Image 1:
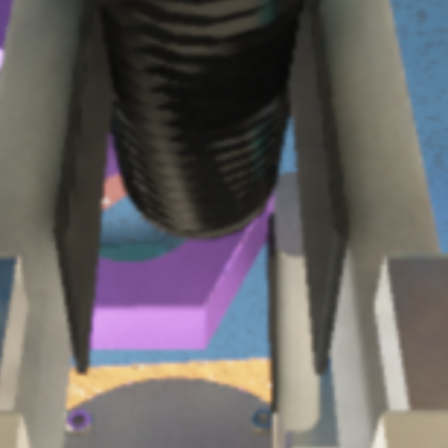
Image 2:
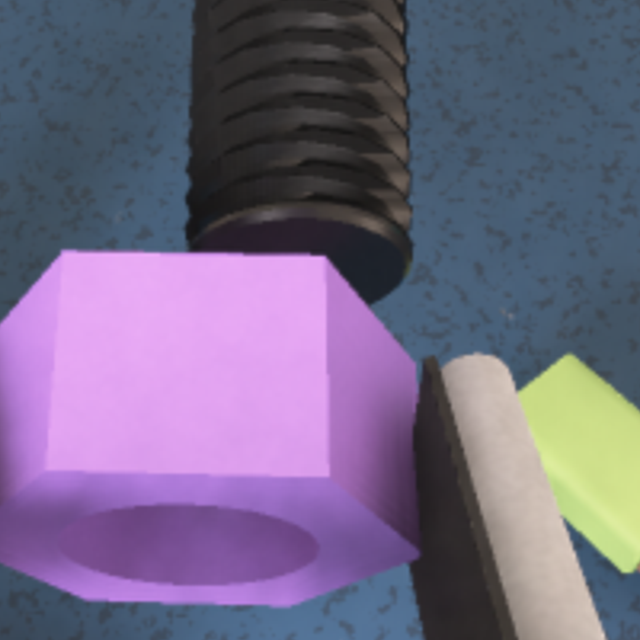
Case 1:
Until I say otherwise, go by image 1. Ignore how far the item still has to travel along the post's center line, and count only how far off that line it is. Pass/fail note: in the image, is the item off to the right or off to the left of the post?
Off to the left
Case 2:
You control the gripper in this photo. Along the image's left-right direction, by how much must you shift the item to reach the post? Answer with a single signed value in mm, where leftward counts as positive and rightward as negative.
-8.6 mm
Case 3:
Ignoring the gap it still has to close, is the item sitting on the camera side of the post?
No
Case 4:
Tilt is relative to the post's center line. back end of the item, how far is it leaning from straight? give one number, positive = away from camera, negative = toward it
-3.8°
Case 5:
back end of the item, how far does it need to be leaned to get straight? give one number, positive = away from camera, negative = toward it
+3.8°
